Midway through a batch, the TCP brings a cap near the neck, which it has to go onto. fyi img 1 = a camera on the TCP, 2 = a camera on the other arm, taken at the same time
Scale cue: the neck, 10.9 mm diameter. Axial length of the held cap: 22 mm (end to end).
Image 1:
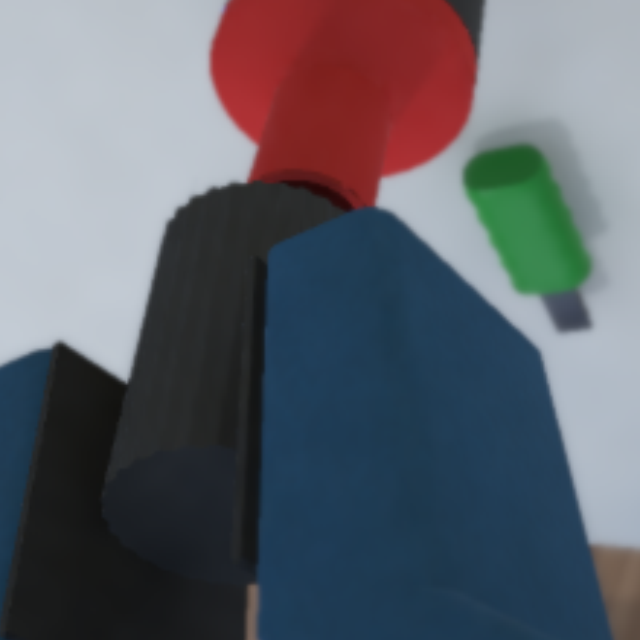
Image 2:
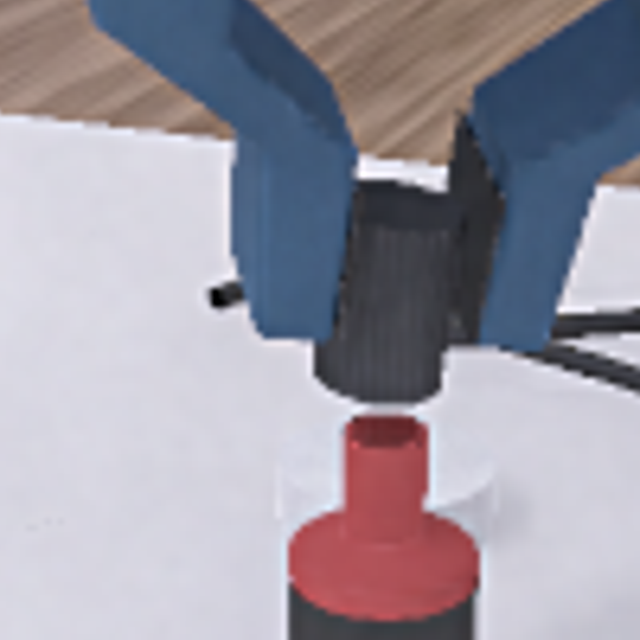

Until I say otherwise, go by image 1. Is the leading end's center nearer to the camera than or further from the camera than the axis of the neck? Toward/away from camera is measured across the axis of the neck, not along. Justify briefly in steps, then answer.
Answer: Image 1: leading end at (265, 255), neck at (305, 218)
Image 2: leading end at (376, 377), neck at (385, 429)
Let g be the gap along the axis, d the offset away from image 1's camera, and s the offset to the right in image 1
s ≈ -2.3 mm
In image 1 it looks 3.5 mm out along the axis: 0.76 g + 0.65 d + 0.01 s = 3.5
In image 2 it looks 6.2 mm out along the axis: 0.91 g - 0.35 d - 0.23 s = 6.2
Solving: g = 5.7 mm, d = -1.3 mm
So: nearer
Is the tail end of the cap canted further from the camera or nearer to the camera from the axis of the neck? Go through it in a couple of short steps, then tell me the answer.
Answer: If it were straight, the cap would be seen about 52° from end-on
It's seen about 49° from end-on
Its tail end leans 52 - 49 = 3° nearer to the camera, so its leading end points further from the camera
So: nearer
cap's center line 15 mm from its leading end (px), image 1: (241, 427)
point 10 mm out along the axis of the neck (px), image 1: (280, 318)
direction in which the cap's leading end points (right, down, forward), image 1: [0.07, -0.60, 0.80]
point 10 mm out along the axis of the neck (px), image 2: (387, 352)
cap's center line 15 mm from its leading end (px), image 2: (392, 259)
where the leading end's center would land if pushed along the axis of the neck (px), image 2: (375, 421)
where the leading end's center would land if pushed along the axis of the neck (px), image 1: (280, 200)
